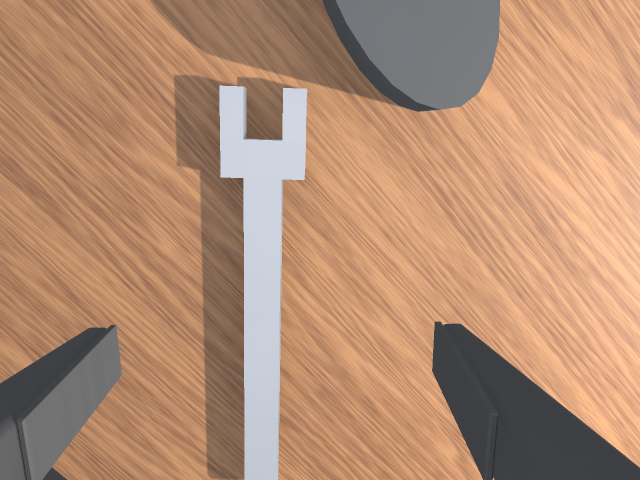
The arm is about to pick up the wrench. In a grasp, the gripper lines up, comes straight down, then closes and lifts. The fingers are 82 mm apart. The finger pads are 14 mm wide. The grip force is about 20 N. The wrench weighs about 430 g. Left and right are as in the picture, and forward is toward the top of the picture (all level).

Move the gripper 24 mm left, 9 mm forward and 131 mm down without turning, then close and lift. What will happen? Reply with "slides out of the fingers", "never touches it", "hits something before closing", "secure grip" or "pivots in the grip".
secure grip

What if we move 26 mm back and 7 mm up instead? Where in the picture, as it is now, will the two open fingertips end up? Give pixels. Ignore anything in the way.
(119, 453) and (433, 449)

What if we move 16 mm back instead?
(125, 404) and (429, 400)

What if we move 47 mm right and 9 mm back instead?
(300, 381) and (606, 378)

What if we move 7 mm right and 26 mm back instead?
(154, 435) and (453, 431)

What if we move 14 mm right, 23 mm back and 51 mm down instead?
(214, 344) and (433, 341)

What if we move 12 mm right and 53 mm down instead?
(209, 284) and (432, 281)

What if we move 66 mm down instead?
(184, 273) and (393, 271)
